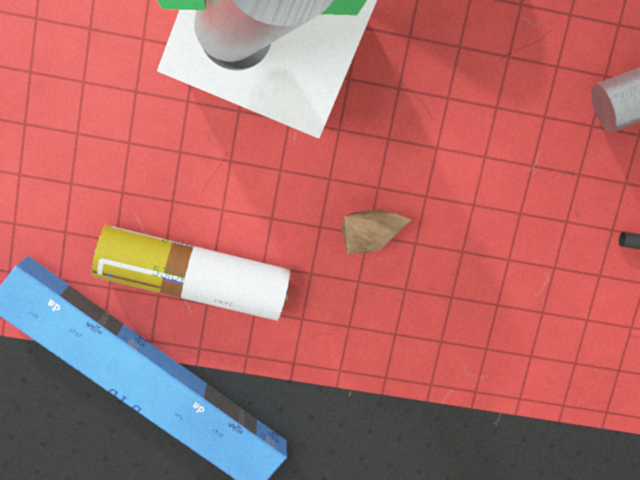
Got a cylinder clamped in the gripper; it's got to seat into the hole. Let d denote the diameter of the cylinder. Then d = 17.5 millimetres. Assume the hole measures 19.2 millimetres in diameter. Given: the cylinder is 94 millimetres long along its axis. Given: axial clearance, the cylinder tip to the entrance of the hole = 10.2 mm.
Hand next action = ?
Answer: Tilt the cylinder's back end 7° to the left and 3° toward the bottom of the picture, pivoting on its tip. Shift the cylinder 1.0 mm to the right and 1.7 mm toward the bottom of the picture. Then guide it straight in.
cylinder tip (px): [229, 25]
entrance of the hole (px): [235, 33]
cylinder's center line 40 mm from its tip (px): [244, 6]
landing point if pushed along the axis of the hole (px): [231, 26]
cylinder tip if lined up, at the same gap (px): [233, 32]
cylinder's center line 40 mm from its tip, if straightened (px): [218, 18]
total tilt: 8°
